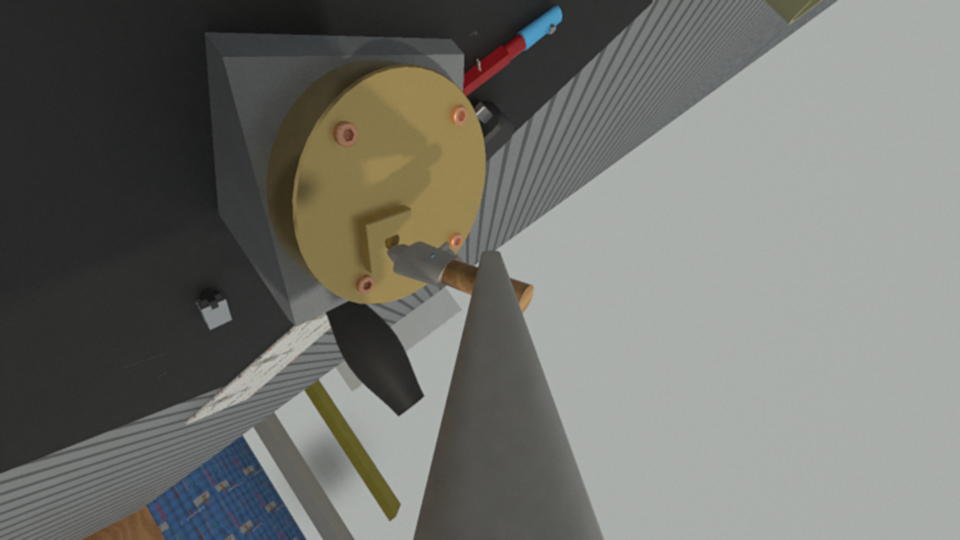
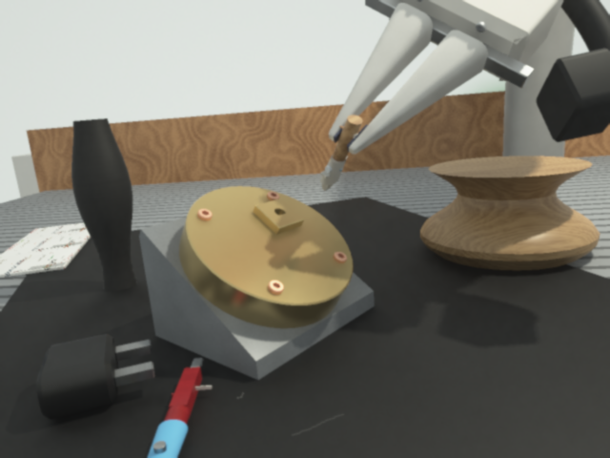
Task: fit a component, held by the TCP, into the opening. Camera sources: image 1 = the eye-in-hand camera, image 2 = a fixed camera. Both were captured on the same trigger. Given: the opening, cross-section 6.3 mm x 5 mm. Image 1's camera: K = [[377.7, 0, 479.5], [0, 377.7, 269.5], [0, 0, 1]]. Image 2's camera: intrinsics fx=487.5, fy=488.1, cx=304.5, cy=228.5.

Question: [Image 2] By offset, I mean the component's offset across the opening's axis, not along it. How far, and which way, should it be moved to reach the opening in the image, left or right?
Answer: 16.4 mm left

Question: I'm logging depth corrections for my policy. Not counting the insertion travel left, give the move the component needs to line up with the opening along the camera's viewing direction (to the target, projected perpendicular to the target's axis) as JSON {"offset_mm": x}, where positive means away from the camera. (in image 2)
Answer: {"offset_mm": -7.3}

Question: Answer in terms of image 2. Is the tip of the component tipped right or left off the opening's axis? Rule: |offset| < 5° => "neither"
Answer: neither

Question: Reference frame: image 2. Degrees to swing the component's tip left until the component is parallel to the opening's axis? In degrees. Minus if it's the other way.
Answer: 1.9

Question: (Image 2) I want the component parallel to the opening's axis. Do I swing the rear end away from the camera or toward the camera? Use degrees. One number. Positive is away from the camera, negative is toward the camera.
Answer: 8.5

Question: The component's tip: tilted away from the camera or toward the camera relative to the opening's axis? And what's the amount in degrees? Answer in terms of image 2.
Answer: 8.5° away
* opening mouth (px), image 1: [392, 241]
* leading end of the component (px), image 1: [391, 250]
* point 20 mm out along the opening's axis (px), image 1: [432, 263]
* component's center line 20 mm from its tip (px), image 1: [448, 271]
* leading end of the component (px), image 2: [325, 189]
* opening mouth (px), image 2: [280, 212]
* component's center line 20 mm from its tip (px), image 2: [338, 158]
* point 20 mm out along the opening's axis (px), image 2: [293, 180]
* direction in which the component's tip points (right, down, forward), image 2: [-0.28, 0.68, 0.68]
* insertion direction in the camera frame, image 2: [-0.35, 0.75, 0.56]
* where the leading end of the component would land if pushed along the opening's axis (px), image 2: [312, 218]
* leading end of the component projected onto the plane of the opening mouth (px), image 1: [351, 228]
